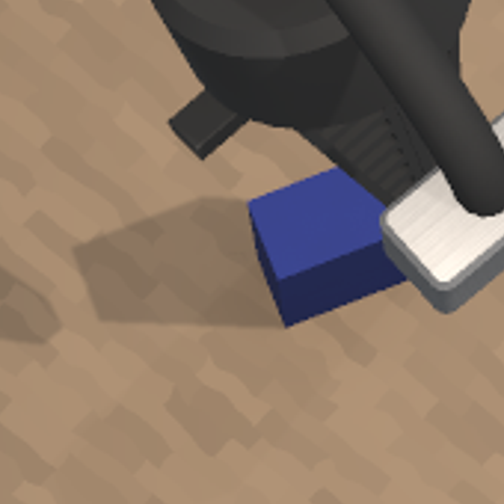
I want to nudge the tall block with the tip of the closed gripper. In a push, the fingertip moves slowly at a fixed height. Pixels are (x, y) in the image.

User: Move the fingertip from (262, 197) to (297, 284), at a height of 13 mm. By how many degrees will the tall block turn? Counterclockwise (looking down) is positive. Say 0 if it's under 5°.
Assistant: 39
